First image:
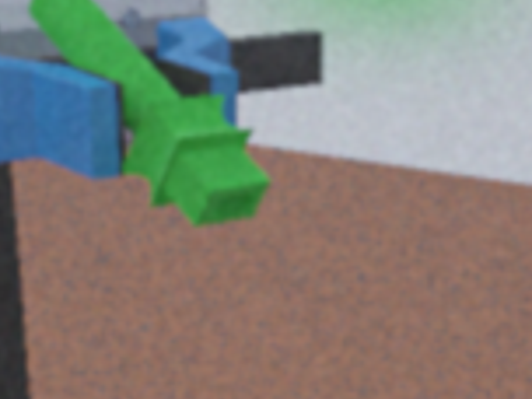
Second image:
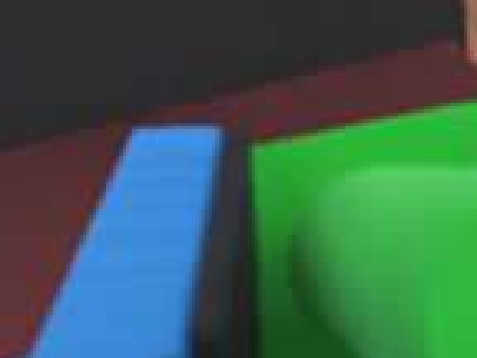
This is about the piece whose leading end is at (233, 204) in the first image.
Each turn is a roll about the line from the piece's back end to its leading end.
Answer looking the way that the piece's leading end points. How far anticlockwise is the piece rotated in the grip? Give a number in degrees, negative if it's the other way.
10
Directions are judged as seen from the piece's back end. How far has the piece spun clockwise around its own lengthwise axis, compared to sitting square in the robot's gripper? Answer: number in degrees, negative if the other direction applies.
-10
